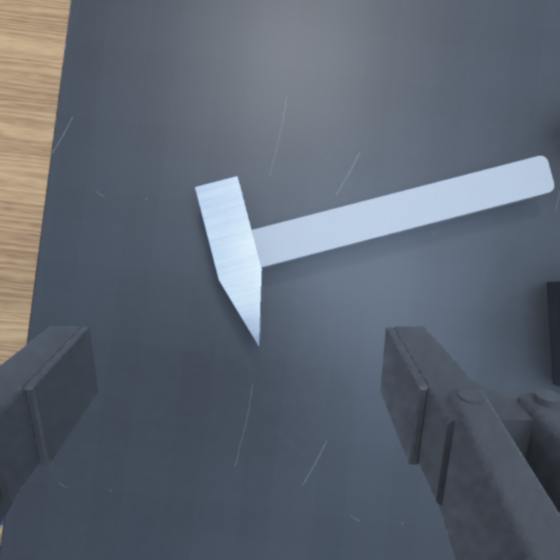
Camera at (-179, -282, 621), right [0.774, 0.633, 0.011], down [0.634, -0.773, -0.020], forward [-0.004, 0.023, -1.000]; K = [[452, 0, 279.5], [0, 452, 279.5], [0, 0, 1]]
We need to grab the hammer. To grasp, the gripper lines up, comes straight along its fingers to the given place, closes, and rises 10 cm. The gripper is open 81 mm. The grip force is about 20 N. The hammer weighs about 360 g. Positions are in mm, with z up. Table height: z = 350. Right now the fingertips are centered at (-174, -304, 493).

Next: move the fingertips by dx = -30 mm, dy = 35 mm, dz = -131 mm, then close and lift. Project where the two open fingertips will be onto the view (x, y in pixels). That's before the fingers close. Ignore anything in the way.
(184, 242) and (326, 243)

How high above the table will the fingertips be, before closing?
12 mm

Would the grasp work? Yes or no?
No
